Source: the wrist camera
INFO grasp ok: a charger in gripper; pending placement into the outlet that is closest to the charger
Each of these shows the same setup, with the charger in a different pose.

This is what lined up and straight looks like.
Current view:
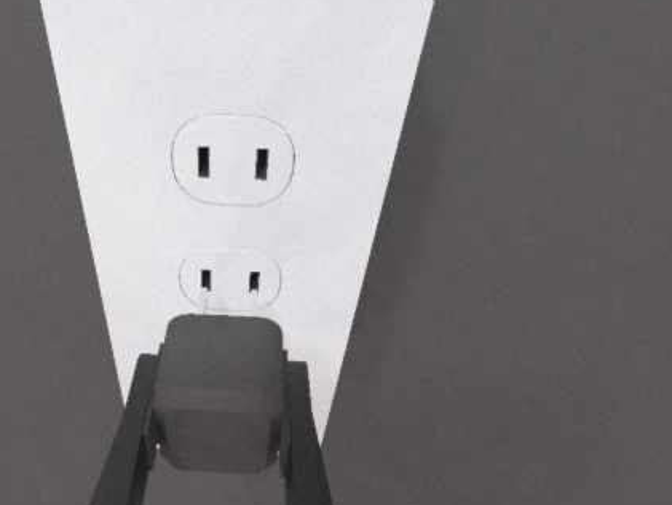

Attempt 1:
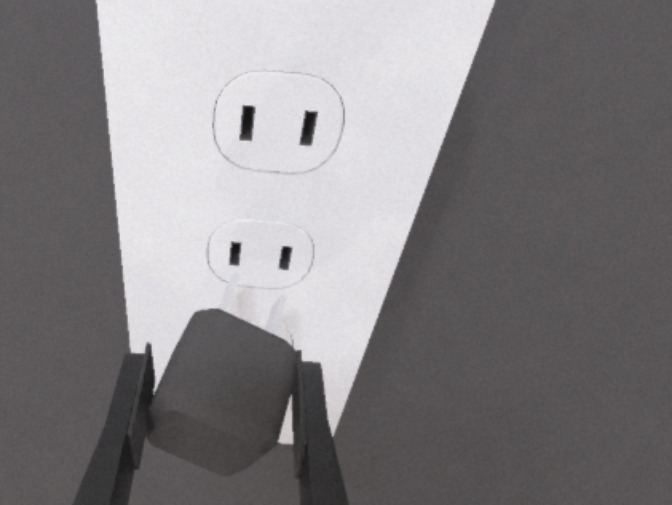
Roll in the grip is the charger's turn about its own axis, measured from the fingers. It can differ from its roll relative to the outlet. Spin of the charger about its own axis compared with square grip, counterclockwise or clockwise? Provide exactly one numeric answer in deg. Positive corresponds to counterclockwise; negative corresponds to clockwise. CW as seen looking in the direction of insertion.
-19.2
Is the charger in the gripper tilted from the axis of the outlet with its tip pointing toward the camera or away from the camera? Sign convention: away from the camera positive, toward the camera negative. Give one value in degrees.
-7.7
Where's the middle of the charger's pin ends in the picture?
[256, 290]
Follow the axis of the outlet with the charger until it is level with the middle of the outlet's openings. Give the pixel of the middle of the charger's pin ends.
[257, 272]

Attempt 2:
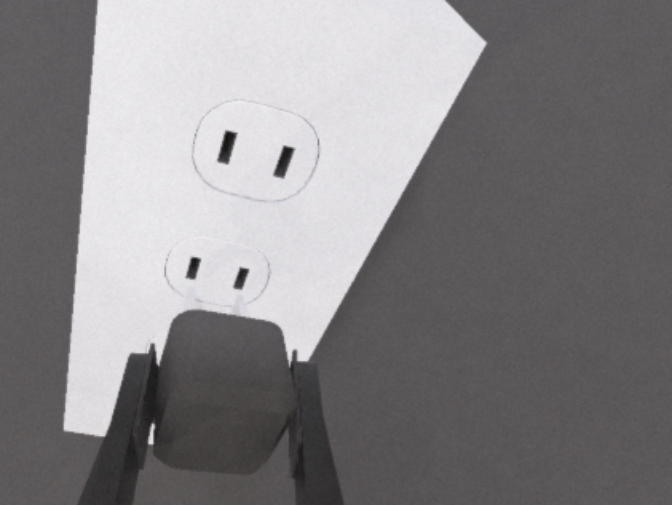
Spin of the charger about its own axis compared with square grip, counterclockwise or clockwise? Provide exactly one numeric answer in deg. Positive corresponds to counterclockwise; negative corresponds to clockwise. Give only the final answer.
-15.1
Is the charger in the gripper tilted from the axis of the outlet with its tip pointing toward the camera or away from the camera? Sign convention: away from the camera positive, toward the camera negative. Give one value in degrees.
1.5
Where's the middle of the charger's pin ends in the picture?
[213, 299]
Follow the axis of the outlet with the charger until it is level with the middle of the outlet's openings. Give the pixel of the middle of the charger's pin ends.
[214, 286]
